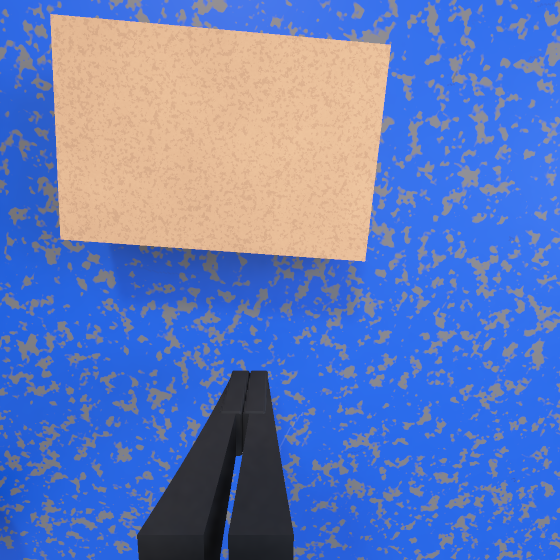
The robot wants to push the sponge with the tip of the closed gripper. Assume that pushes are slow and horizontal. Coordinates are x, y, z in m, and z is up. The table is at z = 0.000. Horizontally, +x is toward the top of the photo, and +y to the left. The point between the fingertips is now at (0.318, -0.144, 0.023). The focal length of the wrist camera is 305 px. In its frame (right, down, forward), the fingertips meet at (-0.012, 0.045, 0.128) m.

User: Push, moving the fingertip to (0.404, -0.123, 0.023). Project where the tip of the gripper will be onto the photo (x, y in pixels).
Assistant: (188, 173)

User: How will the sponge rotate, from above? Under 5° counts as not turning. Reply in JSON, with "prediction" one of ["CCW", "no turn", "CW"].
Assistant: {"prediction": "CW"}
